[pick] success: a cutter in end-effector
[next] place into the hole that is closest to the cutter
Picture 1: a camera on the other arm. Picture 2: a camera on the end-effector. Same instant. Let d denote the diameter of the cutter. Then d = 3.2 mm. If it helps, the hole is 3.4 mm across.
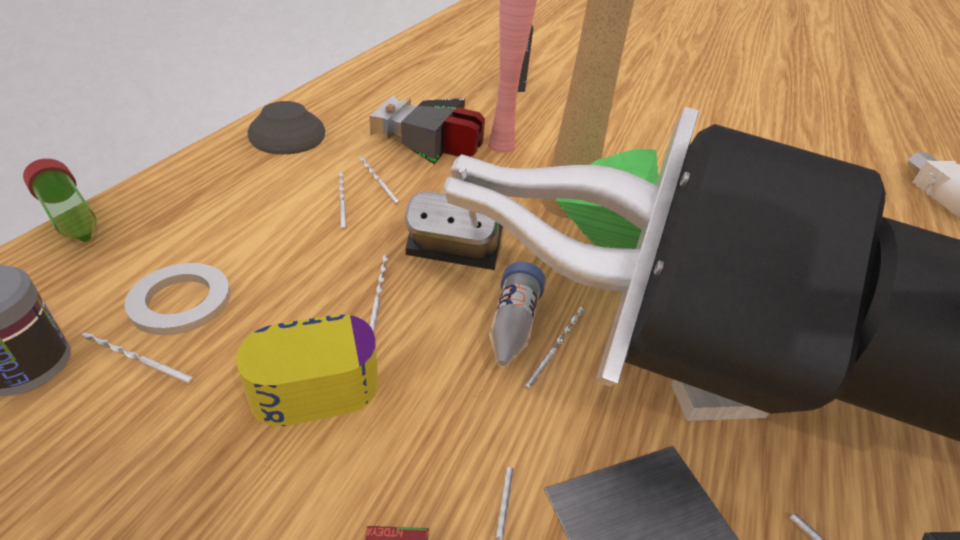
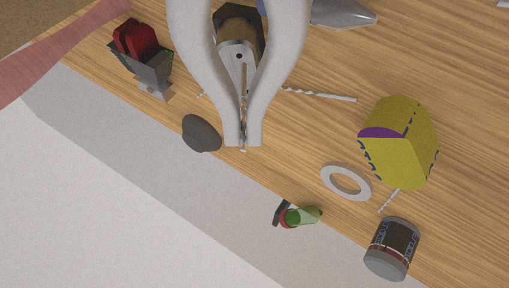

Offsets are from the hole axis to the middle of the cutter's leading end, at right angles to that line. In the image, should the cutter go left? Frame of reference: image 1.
No
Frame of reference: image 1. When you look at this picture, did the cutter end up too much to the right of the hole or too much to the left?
left
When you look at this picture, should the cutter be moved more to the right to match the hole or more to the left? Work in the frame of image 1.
right
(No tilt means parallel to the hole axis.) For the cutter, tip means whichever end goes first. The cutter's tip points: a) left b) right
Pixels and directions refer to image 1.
b
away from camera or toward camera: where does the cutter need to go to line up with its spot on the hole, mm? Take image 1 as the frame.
away from camera, 2.2 mm
